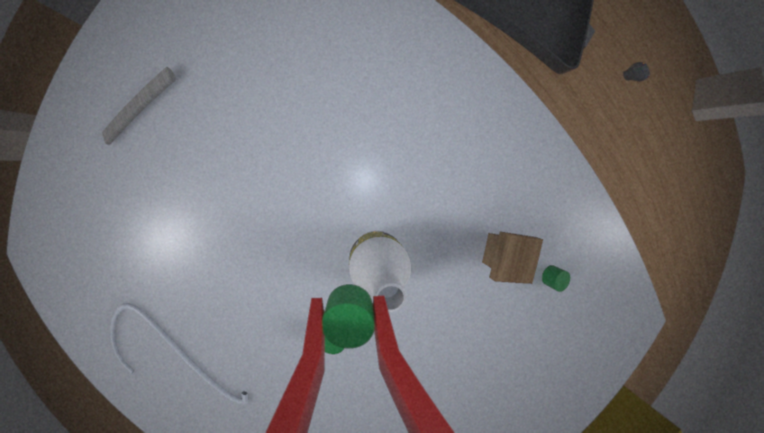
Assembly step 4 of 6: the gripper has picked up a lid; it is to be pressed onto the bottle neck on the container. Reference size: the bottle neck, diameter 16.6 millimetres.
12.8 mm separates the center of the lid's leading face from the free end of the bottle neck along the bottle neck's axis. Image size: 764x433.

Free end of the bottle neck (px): (390, 298)
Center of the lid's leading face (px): (349, 304)
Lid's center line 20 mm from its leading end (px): (348, 325)
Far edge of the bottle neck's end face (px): (392, 312)
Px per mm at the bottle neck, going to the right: 1.9
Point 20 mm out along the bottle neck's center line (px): (396, 315)
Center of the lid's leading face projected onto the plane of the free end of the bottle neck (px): (349, 294)
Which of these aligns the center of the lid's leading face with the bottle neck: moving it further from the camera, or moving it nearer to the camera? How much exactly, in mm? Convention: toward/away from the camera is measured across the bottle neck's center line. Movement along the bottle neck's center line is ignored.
Further, 6.2 mm
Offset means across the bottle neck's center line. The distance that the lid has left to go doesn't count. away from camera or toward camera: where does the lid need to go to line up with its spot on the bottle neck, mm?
away from camera, 6.2 mm
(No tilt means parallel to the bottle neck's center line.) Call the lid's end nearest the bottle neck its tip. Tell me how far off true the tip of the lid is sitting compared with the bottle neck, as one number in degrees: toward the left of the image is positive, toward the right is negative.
-2°
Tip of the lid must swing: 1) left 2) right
1
